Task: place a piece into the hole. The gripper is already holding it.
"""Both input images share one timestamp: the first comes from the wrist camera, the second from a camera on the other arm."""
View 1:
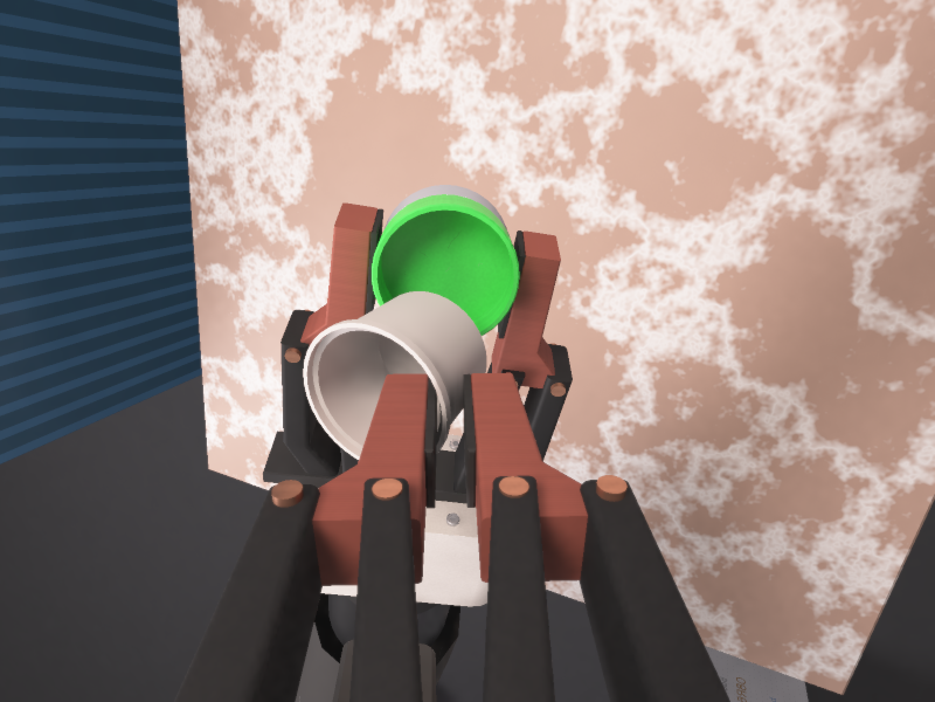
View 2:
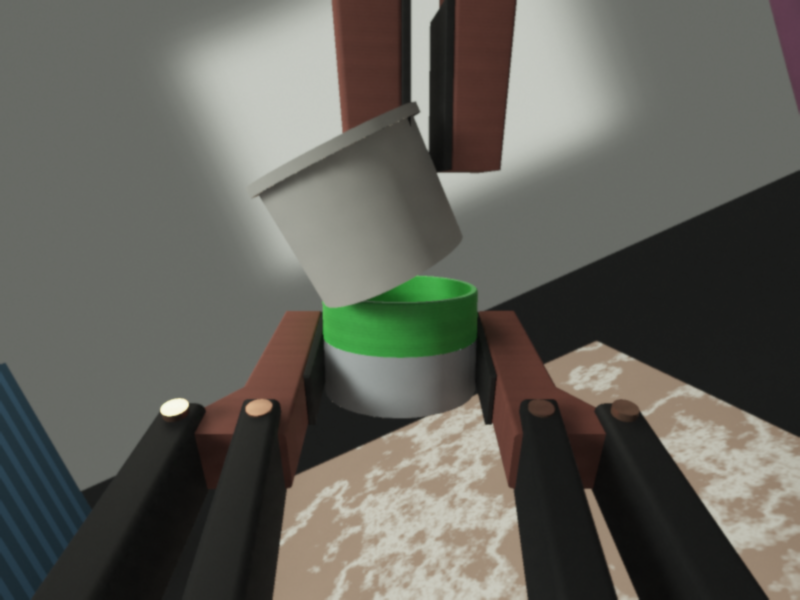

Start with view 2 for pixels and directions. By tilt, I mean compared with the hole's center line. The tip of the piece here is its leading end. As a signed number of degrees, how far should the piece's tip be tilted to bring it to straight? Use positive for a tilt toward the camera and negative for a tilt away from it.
+5.4°
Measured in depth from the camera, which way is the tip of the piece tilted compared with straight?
Away from the camera
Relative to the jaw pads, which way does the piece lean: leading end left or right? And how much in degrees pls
26.5° right
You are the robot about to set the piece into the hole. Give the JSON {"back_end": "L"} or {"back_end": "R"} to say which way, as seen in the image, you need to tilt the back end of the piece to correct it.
{"back_end": "R"}
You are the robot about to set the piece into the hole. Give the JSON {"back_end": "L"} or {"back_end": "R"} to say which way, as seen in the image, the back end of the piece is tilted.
{"back_end": "L"}
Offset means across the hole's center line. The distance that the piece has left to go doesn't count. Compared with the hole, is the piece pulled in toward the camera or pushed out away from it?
Pulled in
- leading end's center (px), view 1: [429, 350]
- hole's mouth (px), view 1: [445, 278]
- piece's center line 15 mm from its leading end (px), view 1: [399, 376]
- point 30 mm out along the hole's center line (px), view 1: [445, 326]
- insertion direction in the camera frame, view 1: [-0.03, -0.44, 0.90]
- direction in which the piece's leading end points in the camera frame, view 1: [0.42, -0.41, 0.81]
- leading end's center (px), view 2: [392, 267]
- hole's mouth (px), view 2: [400, 287]
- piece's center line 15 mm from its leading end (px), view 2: [358, 201]
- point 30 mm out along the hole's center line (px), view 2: [400, 158]
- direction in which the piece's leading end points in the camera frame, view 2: [0.44, 0.86, 0.27]
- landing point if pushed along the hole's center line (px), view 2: [392, 301]
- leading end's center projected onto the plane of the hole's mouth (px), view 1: [430, 338]
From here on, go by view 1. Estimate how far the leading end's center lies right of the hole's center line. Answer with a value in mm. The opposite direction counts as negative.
-3.4
